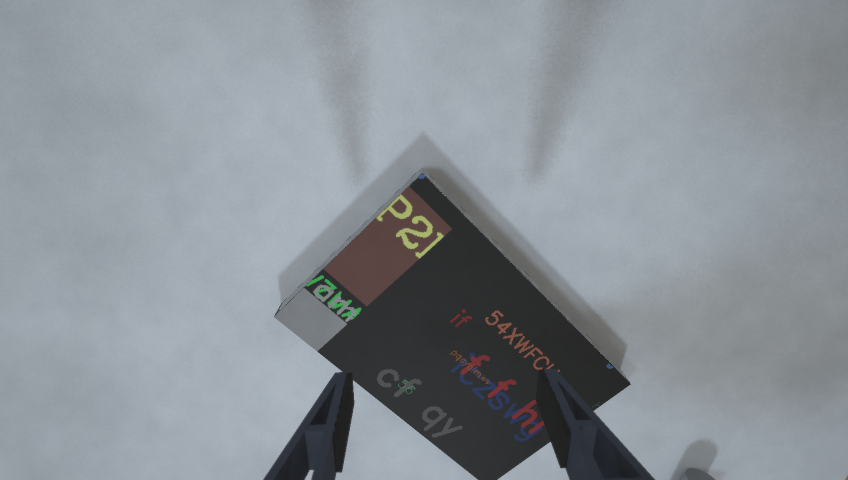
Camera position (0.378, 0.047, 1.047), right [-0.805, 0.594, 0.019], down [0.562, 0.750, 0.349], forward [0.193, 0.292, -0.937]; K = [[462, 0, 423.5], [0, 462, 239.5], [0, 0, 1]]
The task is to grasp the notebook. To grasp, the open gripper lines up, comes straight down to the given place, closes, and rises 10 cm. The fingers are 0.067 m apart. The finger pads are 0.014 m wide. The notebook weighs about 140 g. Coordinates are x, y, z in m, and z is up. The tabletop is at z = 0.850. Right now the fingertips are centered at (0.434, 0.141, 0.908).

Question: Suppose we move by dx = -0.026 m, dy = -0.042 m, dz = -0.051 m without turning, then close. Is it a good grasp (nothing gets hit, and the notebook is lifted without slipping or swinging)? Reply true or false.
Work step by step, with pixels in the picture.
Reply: Open fingertips: (352, 216) and (507, 215)
Their height above the table: 0.007 m
Way in: clear.
The fingers overlap it by 0.006 m from their tips.
They meet a corner or a slope.
That's too steep for friction to hold.
Answer: false
